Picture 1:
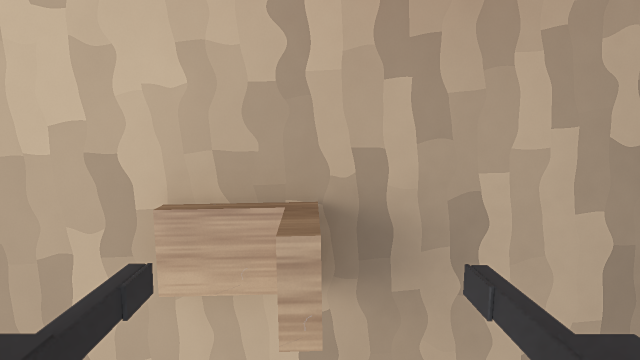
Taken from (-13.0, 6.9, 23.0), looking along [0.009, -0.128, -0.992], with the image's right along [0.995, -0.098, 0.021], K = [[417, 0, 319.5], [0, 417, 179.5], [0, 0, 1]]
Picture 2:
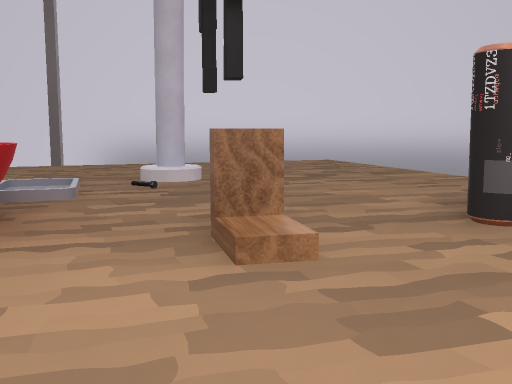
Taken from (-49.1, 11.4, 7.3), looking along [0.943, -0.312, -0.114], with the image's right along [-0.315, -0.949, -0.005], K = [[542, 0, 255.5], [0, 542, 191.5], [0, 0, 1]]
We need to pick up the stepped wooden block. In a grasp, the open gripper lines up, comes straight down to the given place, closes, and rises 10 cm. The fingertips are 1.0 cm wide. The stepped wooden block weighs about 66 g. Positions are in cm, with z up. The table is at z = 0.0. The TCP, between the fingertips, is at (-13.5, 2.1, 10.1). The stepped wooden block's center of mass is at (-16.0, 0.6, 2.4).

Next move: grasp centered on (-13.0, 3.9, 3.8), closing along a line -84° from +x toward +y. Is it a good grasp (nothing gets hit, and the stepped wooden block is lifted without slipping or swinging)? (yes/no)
no
